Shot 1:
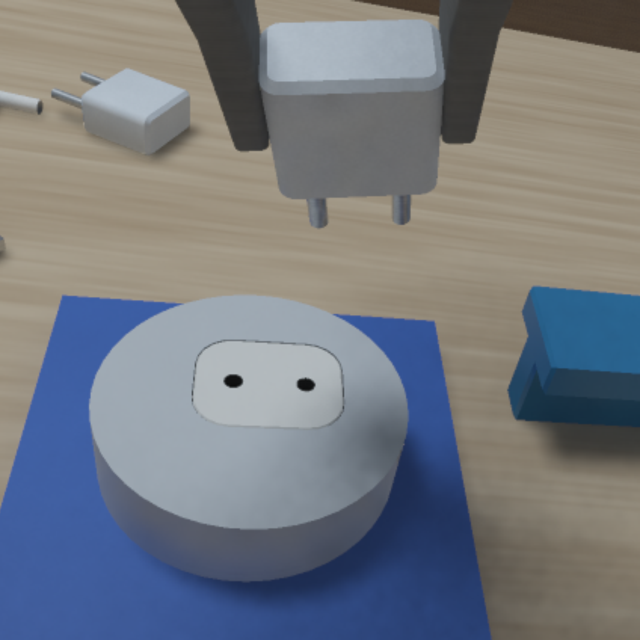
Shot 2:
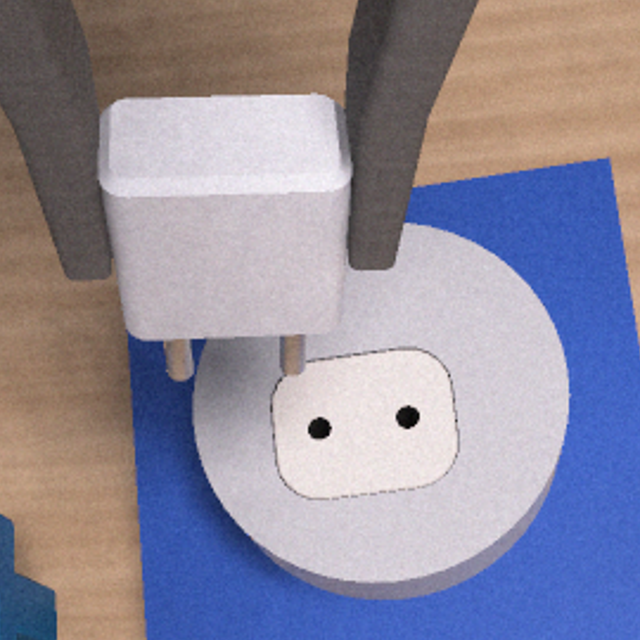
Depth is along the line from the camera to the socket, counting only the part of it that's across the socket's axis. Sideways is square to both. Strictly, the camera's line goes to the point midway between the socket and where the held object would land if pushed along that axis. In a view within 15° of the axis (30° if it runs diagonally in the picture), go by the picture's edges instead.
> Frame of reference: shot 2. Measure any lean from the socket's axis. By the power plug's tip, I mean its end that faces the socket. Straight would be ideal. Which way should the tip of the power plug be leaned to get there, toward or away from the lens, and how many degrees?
Away from the lens, 13°

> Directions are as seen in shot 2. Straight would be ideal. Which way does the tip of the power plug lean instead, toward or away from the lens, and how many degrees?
Toward the lens, 13°

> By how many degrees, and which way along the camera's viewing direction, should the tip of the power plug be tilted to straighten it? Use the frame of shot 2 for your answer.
13° away from the camera

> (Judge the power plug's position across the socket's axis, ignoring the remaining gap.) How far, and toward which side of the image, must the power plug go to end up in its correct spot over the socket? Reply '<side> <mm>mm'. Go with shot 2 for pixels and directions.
right 18.1mm

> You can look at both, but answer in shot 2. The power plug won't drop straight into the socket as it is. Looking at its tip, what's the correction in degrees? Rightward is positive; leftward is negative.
+15°
